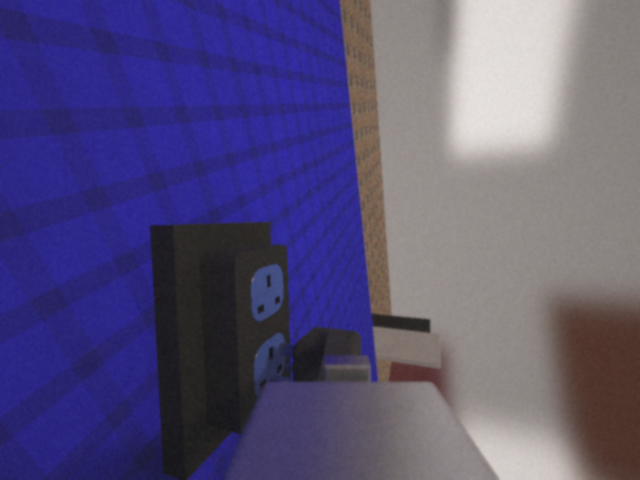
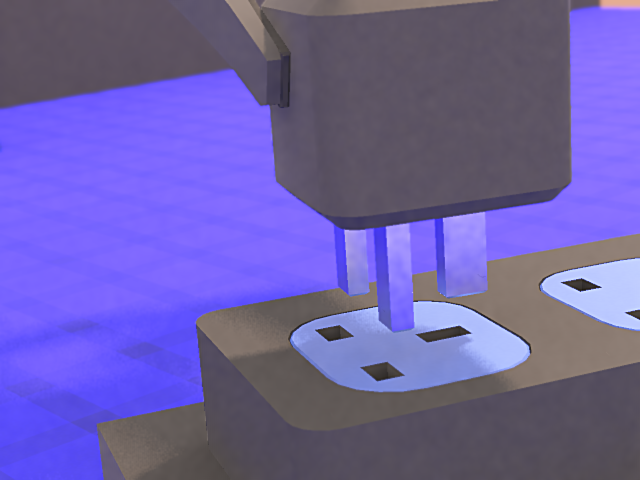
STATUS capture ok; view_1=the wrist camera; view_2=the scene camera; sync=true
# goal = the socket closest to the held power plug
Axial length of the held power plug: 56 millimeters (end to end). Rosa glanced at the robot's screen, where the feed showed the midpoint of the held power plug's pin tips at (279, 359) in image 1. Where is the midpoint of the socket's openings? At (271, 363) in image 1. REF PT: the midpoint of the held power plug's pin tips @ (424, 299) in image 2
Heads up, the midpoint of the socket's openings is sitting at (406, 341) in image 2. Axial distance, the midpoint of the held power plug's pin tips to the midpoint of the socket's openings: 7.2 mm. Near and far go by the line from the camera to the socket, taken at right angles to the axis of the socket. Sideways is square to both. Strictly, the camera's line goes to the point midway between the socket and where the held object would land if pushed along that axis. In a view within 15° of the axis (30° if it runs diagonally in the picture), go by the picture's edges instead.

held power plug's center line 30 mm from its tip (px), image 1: (318, 366)
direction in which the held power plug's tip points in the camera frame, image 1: [-0.94, 0.00, 0.34]
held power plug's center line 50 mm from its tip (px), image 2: (410, 15)
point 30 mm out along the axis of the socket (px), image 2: (397, 177)
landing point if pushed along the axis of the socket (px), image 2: (425, 337)
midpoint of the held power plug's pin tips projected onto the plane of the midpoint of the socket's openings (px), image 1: (271, 358)

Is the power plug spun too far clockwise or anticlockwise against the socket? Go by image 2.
clockwise

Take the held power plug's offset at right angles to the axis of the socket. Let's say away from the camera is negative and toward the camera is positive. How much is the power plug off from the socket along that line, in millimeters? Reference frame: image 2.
-1.6 mm

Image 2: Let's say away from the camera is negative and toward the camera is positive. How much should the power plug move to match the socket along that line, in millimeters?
+1.6 mm

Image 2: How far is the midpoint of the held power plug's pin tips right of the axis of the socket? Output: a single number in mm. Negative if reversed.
3.6

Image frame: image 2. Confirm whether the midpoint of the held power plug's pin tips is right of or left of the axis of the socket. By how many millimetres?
right, 3.6 mm

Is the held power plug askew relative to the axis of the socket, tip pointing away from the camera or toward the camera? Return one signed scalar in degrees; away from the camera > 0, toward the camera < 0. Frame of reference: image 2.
0
